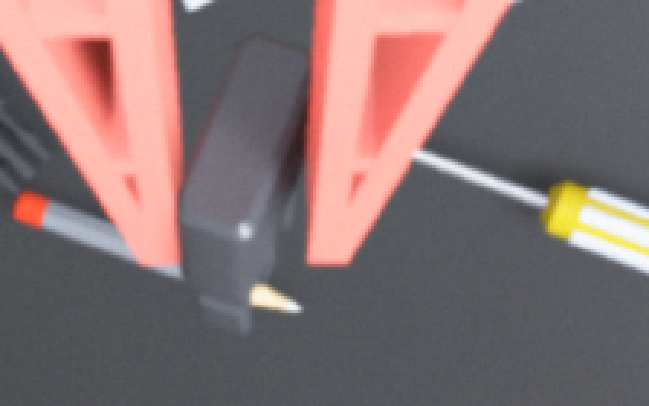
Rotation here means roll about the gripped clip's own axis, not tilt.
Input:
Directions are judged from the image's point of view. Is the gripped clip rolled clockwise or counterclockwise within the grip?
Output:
Clockwise

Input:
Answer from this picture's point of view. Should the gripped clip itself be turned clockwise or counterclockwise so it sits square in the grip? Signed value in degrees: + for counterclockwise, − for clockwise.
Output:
20.7

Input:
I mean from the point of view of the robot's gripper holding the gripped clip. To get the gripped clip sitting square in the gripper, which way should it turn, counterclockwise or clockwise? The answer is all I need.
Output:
Counterclockwise

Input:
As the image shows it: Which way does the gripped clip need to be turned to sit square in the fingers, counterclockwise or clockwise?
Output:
Counterclockwise
